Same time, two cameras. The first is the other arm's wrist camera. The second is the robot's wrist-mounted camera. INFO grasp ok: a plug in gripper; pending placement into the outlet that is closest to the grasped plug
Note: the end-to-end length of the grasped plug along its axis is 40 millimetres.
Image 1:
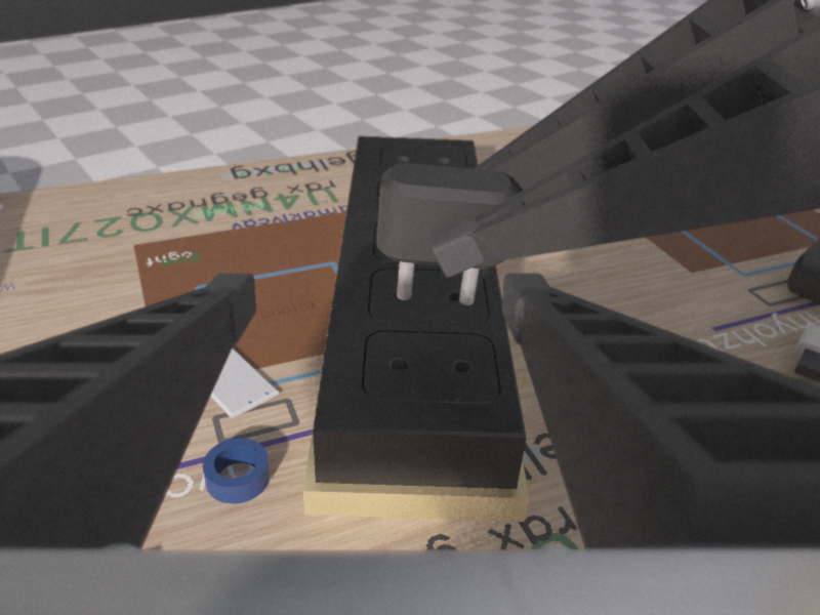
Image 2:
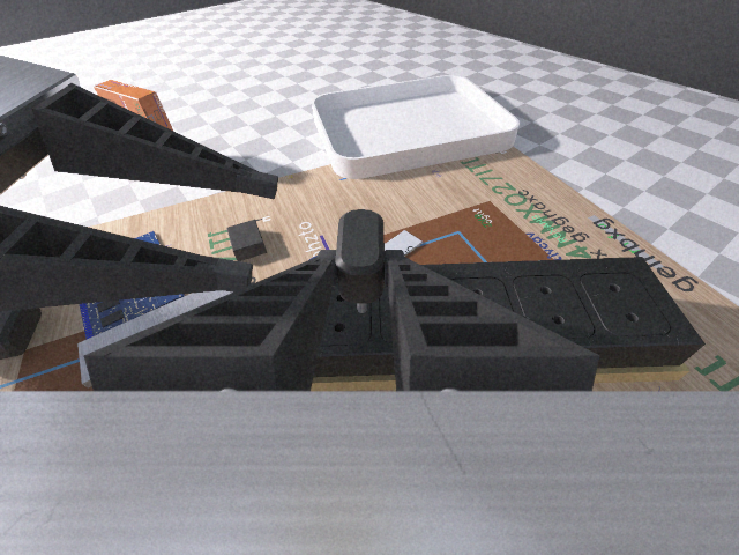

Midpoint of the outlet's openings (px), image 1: (430, 364)
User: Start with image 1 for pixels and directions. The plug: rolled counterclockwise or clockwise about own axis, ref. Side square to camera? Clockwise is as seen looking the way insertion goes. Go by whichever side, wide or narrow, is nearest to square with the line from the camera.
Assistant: Counterclockwise
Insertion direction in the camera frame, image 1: [-0.04, 0.81, 0.58]
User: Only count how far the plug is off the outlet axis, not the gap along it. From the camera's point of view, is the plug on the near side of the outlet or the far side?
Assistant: The far side.
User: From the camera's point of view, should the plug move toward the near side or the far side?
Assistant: Toward the near side.
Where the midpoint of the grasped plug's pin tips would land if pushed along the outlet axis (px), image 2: (364, 312)
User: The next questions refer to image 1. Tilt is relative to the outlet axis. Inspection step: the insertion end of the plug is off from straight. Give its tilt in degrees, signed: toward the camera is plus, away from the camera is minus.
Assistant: 2°
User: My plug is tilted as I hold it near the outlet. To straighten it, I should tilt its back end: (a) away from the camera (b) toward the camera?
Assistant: b
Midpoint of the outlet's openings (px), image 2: (340, 311)
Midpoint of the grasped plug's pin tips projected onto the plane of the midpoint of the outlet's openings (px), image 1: (432, 339)
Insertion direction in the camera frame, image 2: [0.04, 0.68, 0.73]
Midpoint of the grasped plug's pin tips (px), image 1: (435, 299)
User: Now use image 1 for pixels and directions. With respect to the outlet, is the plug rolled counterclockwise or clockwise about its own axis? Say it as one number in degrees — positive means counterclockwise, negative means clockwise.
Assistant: -1
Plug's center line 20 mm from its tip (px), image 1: (442, 241)
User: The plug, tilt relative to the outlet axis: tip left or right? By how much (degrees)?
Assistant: 2° left
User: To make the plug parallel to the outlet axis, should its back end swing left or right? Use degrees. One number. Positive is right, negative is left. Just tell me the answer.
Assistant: -2
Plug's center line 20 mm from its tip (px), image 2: (361, 267)
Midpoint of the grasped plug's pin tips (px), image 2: (362, 293)
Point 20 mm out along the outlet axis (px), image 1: (434, 311)
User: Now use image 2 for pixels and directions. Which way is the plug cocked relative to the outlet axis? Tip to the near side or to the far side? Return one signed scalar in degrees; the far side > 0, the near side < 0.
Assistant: 3
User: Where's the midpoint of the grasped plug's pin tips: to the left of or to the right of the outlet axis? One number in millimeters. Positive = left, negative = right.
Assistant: -12.3
